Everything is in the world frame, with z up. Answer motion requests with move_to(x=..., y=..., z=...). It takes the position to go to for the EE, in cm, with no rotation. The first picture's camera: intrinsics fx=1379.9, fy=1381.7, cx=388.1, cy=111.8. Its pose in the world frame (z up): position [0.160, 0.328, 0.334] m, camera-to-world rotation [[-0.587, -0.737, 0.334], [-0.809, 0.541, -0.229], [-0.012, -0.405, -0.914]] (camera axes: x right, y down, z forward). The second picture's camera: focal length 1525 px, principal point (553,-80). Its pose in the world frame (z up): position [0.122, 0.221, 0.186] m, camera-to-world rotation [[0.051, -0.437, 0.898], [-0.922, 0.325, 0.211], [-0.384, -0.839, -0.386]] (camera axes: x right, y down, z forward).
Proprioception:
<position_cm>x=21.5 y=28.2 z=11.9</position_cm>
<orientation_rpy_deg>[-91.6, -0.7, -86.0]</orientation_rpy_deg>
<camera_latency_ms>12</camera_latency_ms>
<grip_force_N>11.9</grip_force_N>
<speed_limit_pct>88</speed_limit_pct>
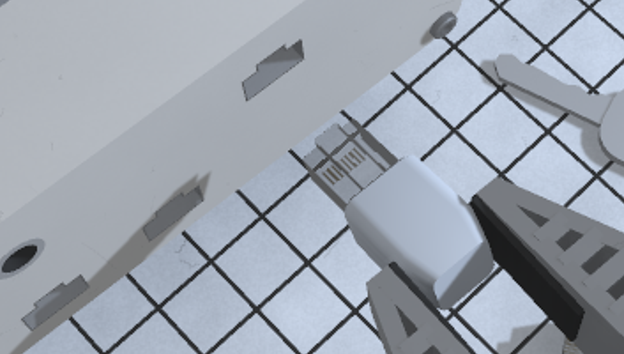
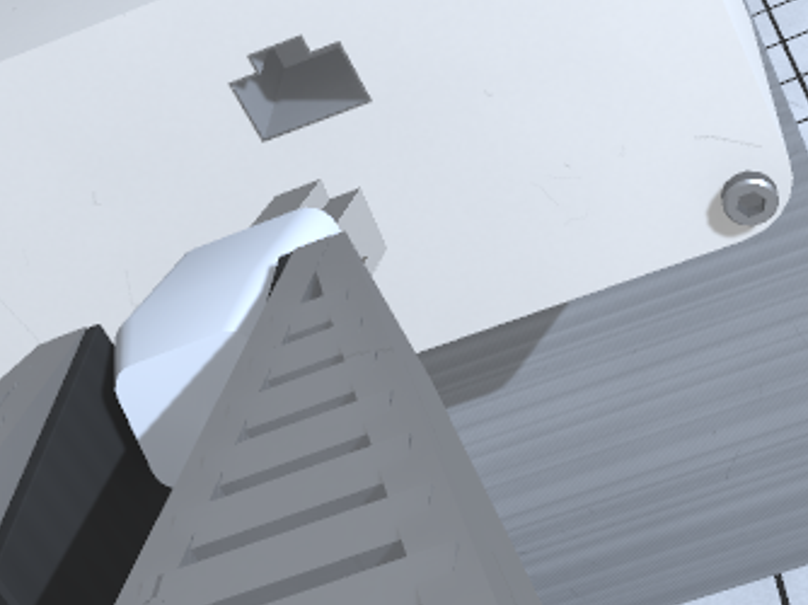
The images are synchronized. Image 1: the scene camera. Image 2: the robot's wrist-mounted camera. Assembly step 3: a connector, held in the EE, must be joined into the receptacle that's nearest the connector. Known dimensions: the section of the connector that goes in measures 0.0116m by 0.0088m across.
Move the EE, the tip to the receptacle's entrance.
move_to(x=23.0, y=28.3, z=12.7)
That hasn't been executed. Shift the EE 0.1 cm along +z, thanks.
move_to(x=21.5, y=28.2, z=12.0)
